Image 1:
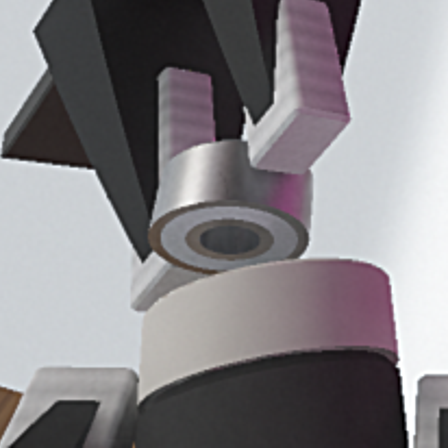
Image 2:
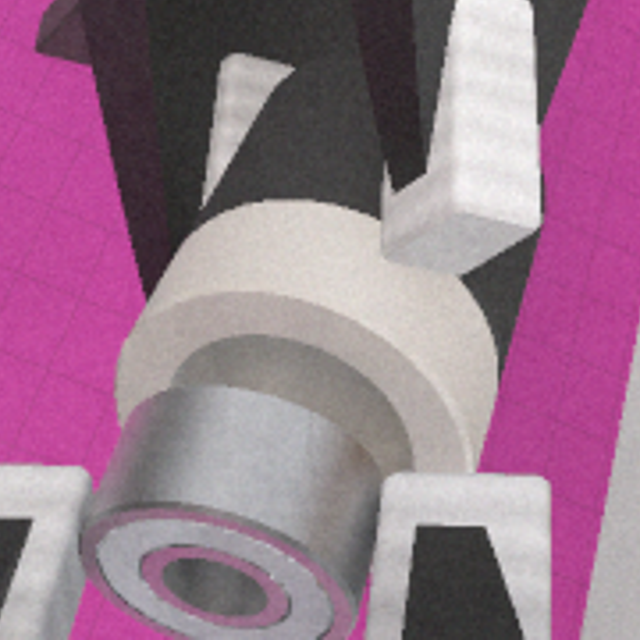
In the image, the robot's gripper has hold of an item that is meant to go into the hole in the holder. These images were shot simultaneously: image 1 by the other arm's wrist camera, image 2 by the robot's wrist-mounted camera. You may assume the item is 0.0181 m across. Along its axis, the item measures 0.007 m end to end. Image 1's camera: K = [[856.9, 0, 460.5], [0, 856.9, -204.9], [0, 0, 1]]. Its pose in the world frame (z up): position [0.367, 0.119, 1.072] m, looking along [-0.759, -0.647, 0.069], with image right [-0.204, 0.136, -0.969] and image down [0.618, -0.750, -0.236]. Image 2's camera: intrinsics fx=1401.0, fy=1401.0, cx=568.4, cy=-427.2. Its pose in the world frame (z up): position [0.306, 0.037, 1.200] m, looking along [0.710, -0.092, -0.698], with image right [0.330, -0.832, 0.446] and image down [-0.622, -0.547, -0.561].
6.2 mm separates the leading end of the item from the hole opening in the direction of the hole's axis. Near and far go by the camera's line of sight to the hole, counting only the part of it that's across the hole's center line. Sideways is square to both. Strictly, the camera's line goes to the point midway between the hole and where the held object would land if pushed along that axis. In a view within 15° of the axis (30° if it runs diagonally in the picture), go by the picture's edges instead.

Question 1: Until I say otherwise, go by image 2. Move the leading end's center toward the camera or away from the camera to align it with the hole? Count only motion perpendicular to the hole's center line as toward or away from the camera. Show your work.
Image 2: leading end at x=254, y=467, hole at x=287, y=438
Image 1: leading end at x=229, y=240, hole at x=270, y=299
Let g be the gap along the axis, d the offset away from image 2's camera, and s the offset to the right in image 2
s ≈ -1.3 mm
In image 2 it looks 2.2 mm out along the axis: 0.81 g + 0.59 d = 2.2
In image 1 it looks -4.3 mm across the axis (right is positive): 0.98 d - 0.22 s = -4.3
Solving: g = 6.1 mm, d = -4.7 mm
Answer: away
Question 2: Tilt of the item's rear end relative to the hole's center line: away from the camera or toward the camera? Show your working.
Leading end at x=254, y=467
10 mm back along its center line: x=197, y=639
If it were straight, that would be at x=188, y=618
The difference has a component of 18.6 px away from the camera
At about 10.8 px/mm, that's 18.6 / 10.8 = 1.7 mm
Its rear end leans asin(1.7 / 10) = 10° that way, so its leading end points toward the camera
Answer: away
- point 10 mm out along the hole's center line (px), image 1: x=267, y=208
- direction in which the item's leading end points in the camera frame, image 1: [0.06, 0.61, -0.79]
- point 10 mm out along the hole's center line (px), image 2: x=230, y=574
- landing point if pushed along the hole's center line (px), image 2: x=289, y=387
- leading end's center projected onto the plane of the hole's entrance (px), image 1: x=230, y=300
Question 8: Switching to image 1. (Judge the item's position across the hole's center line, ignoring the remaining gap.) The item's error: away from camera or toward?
Toward the camera.
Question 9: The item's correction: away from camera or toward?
Away from the camera.
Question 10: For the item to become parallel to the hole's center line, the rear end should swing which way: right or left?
left
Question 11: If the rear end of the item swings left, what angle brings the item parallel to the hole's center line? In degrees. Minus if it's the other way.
9
